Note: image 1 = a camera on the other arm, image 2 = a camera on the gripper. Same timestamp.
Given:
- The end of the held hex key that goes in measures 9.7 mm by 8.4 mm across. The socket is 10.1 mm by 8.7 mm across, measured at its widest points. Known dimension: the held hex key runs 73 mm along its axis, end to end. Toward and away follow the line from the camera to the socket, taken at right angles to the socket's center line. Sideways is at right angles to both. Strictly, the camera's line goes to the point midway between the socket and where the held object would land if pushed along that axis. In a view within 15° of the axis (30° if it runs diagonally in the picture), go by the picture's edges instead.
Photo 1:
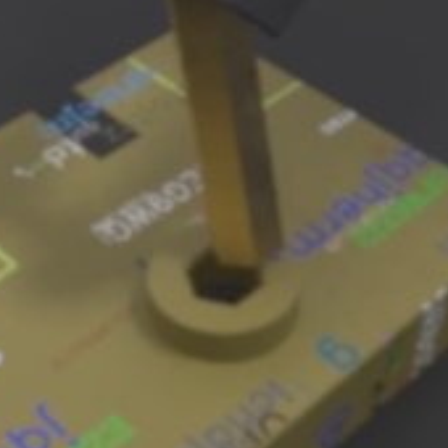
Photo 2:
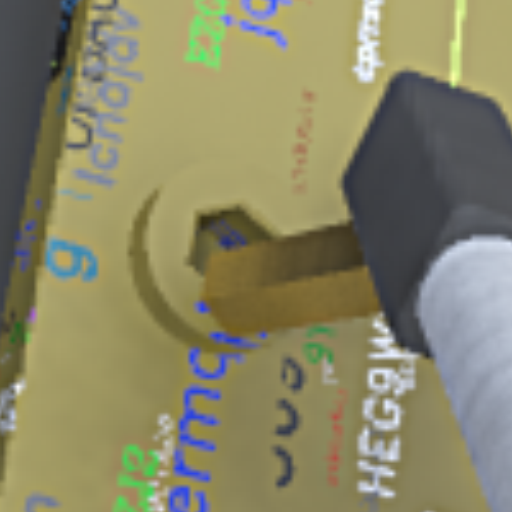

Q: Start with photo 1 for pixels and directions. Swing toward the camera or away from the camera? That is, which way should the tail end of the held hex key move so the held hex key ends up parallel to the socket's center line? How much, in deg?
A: toward, 10 deg
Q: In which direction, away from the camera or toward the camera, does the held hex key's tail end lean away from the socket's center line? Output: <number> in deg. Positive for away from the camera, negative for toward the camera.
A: 10
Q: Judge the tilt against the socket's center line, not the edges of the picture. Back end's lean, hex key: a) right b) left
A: b
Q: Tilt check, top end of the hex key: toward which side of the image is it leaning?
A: Left
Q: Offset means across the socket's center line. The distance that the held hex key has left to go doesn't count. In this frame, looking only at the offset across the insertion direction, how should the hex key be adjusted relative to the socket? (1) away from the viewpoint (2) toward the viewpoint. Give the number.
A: 2
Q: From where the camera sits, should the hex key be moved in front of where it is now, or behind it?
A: in front
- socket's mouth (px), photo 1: (224, 274)
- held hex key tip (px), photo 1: (248, 249)
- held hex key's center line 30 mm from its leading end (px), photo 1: (213, 37)
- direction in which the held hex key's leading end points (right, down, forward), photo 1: [0.14, 0.84, 0.53]
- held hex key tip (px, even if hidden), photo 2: (235, 293)
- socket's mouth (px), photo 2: (236, 250)
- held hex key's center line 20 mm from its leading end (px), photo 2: (358, 268)
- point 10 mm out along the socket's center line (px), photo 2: (272, 228)
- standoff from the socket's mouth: 1 mm
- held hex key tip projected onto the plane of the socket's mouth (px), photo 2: (232, 294)
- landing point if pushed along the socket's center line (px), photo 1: (248, 255)
